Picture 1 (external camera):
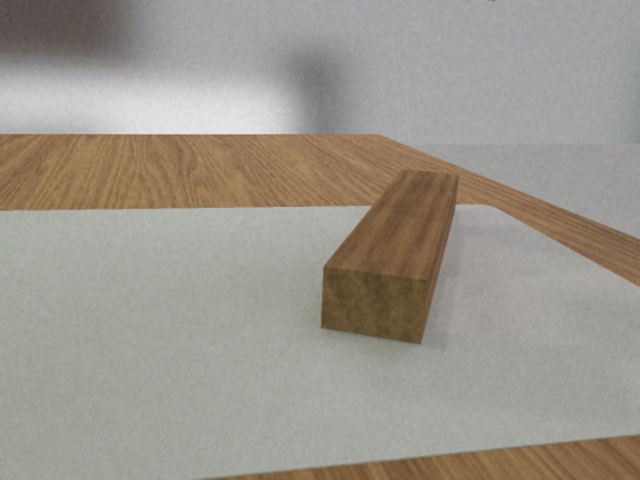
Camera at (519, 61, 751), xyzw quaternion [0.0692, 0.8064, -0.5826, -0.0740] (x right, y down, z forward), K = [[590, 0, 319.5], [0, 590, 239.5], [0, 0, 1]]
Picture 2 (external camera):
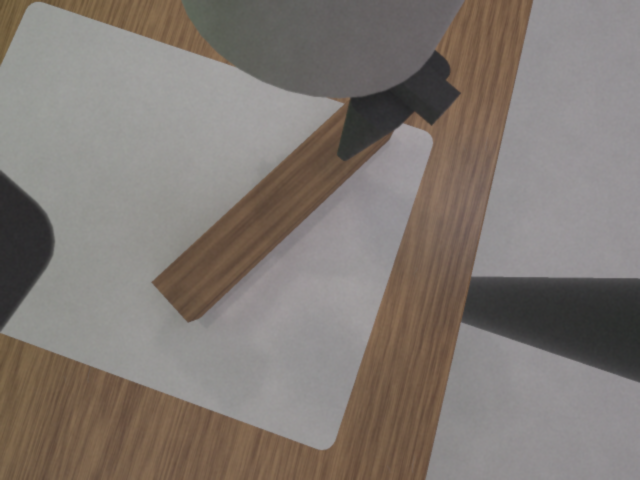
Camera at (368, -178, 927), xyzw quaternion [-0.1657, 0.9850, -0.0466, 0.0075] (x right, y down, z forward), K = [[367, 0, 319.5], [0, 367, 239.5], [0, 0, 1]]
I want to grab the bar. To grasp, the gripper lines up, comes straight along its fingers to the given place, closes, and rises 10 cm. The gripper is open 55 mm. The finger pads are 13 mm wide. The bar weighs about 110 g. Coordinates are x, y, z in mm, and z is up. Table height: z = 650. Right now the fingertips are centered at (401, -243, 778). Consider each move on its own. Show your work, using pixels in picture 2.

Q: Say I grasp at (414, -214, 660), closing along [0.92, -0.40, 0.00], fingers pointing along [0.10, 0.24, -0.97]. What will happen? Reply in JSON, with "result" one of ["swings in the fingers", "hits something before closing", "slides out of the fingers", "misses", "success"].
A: Open fingertips: (250, 183) and (304, 232)
Their height above the table: 10 mm
Way in: clear.
The fingers overlap it by 17 mm from their tips.
Width at the pads: 38 mm
Once gripped, the pads press on it head-on.
Weight: about 110 g
Center of mass: (278, 206)
The pads can hold that.
Answer: {"result": "success"}

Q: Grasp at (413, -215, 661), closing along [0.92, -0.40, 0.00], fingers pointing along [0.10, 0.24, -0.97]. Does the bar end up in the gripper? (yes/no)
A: Open fingertips: (251, 182) and (306, 232)
Their height above the table: 11 mm
Way in: clear.
The fingers overlap it by 16 mm from their tips.
Width at the pads: 38 mm
Once gripped, the pads press on it head-on.
Weight: about 110 g
Center of mass: (278, 206)
The pads can hold that.
Answer: yes

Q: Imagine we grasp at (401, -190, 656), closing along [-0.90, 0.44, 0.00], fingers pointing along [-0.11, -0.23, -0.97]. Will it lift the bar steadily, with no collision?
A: Open fingertips: (256, 218) and (308, 271)
Their height above the table: 6 mm
Way in: a finger hits the bar at (238, 222).
Answer: No

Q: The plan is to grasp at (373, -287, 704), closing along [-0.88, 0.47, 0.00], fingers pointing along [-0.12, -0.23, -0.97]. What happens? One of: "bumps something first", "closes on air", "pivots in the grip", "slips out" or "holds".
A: Open fingertips: (339, 77) and (400, 139)
Their height above the table: 54 mm
Way in: clear.
Between the pads: nothing. They close 28 mm short of it.
Answer: closes on air

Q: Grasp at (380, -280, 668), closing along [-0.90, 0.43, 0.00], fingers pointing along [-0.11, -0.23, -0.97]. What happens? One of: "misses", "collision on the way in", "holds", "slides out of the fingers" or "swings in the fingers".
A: Open fingertips: (323, 111) and (378, 162)
Their height above the table: 18 mm
Way in: clear.
The fingers overlap it by 9 mm from their tips.
Width at the pads: 37 mm
Once gripped, the pads press on it head-on.
Weight: about 110 g
Center of mass: (278, 206)
The pads can hold that.
Answer: holds
